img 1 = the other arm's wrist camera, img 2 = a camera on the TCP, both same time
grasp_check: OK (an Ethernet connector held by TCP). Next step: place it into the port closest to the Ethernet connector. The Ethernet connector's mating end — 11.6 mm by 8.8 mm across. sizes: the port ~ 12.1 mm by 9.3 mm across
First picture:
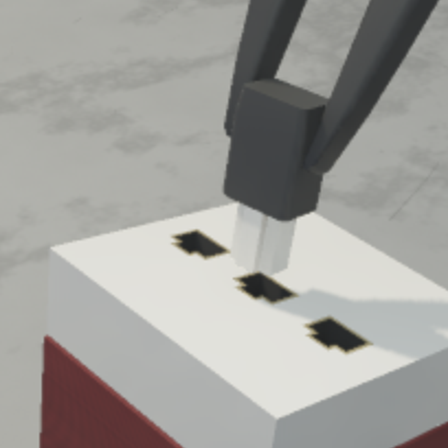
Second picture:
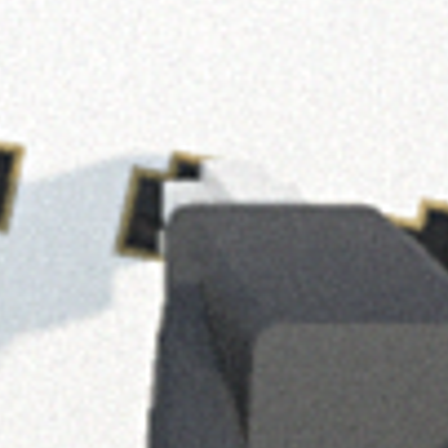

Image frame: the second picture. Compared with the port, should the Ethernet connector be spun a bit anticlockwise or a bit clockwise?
clockwise
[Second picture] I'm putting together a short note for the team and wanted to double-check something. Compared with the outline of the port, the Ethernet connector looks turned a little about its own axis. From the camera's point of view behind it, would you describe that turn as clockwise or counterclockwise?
Counterclockwise
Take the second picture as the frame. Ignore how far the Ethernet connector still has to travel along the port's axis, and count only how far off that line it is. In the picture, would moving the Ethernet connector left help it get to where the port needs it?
Yes
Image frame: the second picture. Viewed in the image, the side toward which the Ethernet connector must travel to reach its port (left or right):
Left
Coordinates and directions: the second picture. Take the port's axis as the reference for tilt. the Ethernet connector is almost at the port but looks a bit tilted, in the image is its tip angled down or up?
its tip is angled up.
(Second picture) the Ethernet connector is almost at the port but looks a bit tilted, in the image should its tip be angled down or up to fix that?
its tip should be angled down.
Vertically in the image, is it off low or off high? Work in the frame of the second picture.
High
